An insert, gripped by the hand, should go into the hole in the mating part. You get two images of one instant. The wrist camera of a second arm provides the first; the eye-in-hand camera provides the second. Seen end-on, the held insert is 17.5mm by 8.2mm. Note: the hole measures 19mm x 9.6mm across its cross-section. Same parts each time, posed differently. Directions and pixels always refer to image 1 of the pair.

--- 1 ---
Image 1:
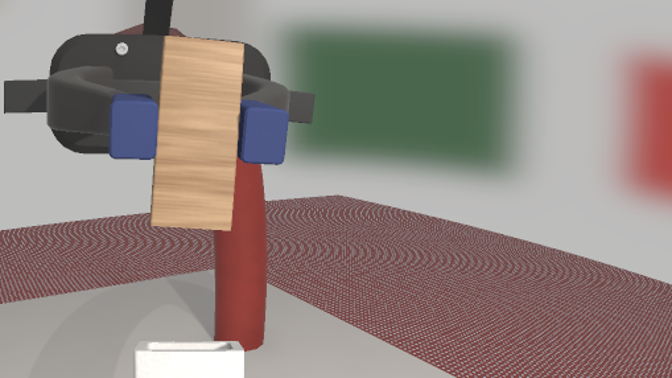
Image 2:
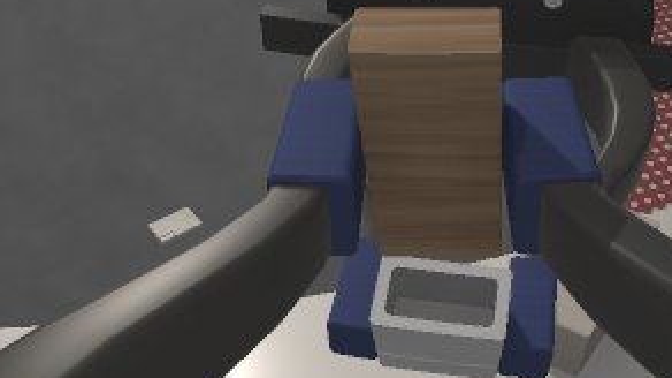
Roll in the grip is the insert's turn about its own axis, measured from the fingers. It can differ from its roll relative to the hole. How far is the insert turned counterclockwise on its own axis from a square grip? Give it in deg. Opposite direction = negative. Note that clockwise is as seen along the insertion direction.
-3

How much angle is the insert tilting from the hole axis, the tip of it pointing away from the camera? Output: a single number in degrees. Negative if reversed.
10

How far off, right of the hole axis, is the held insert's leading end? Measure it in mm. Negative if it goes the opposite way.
0.1

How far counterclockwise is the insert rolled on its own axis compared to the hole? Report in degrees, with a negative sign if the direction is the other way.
6

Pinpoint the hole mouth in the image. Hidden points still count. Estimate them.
(189, 346)

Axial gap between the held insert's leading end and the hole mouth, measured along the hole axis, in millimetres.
26.5 mm

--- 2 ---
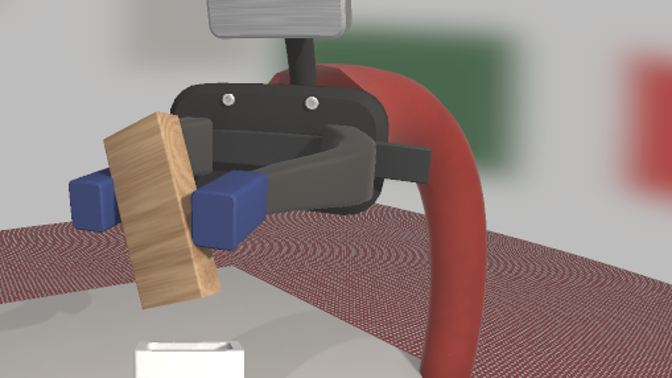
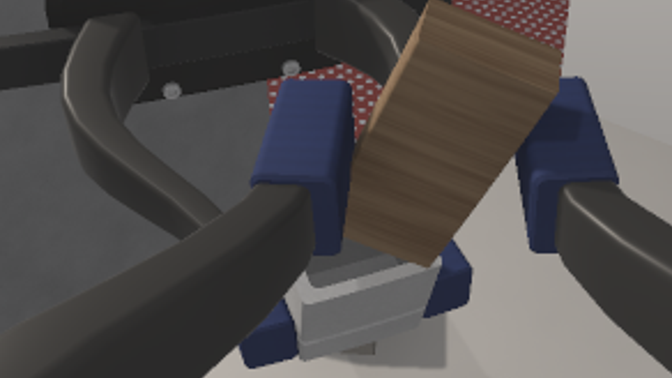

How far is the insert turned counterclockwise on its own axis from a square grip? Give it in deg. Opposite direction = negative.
-11

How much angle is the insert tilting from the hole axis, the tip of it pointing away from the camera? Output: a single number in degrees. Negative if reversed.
-1

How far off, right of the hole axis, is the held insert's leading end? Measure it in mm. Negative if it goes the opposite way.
-1.7

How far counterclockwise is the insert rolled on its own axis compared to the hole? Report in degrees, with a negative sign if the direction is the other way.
-36

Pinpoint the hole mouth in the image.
(189, 346)

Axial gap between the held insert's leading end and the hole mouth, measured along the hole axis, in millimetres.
10.0 mm

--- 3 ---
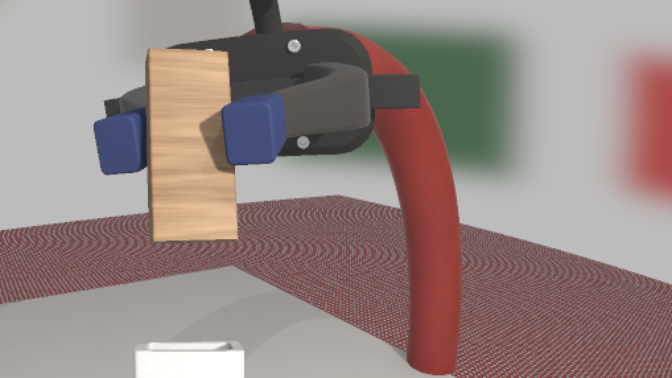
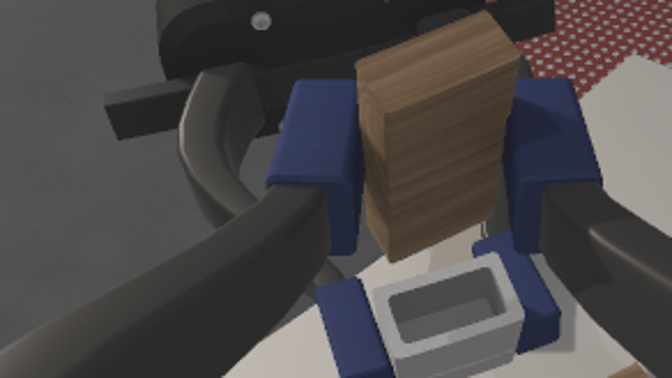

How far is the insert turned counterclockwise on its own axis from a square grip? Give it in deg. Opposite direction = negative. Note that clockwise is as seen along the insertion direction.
28

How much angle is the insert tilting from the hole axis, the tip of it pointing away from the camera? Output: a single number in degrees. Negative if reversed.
0

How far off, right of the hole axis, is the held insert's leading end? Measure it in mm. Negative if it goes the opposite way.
0.8

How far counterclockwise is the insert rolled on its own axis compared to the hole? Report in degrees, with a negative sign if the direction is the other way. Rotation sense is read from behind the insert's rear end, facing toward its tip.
10

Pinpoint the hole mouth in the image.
(189, 346)

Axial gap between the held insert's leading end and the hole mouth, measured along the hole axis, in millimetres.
22.9 mm

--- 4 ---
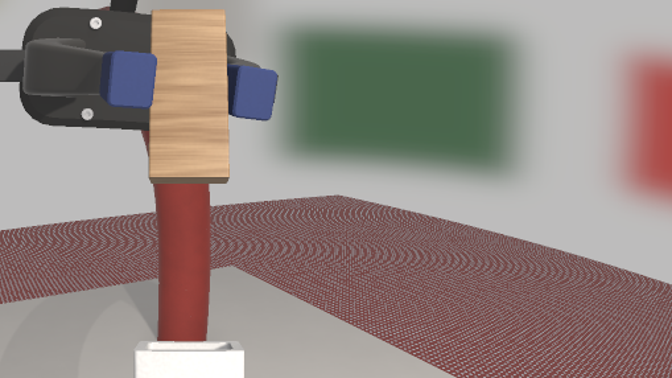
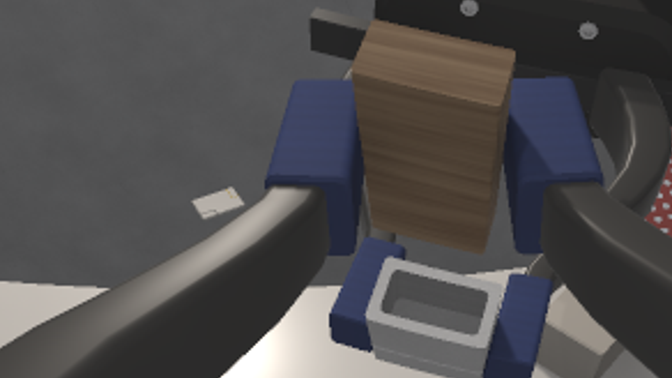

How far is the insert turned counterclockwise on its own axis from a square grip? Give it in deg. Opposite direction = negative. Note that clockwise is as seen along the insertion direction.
-16

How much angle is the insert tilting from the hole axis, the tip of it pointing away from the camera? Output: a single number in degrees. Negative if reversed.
0

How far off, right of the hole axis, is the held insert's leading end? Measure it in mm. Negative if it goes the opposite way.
0.0

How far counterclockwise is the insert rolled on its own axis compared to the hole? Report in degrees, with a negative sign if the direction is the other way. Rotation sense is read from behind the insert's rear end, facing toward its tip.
0

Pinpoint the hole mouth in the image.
(189, 346)

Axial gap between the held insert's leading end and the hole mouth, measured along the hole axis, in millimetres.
36.8 mm
